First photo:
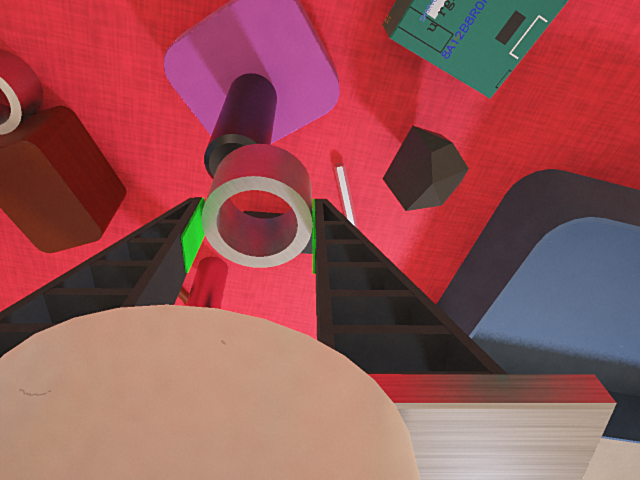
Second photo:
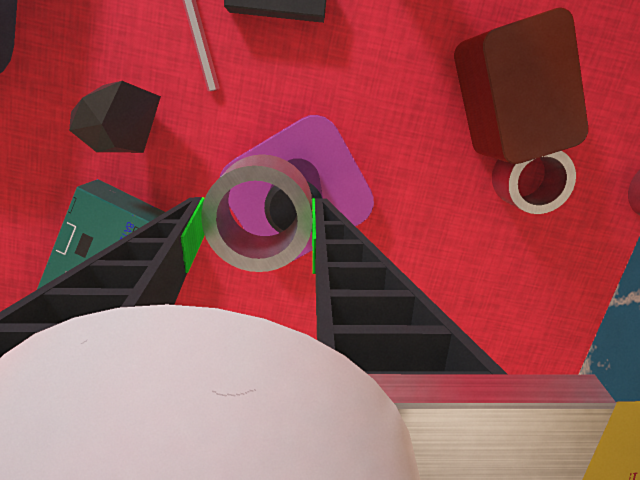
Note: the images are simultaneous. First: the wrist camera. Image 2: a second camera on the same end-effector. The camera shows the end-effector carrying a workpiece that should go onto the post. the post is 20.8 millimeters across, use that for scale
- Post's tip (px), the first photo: (234,166)
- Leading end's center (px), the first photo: (263,188)
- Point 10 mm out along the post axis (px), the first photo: (230,182)
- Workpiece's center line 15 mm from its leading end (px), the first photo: (259,214)
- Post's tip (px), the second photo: (294,209)
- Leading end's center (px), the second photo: (264,202)
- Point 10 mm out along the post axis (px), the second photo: (293,216)
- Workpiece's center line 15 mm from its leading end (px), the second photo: (259,215)
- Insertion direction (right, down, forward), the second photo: [-0.02, -0.29, 0.96]
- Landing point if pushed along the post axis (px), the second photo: (266,198)
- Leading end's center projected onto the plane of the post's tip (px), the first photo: (264,176)
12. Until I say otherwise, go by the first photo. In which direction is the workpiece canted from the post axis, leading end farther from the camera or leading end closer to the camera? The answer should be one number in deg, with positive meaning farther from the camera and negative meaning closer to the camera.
+2.2
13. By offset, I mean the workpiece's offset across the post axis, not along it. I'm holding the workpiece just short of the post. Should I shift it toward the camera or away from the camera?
I should shift it toward the camera.
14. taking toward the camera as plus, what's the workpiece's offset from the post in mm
-1.4 mm
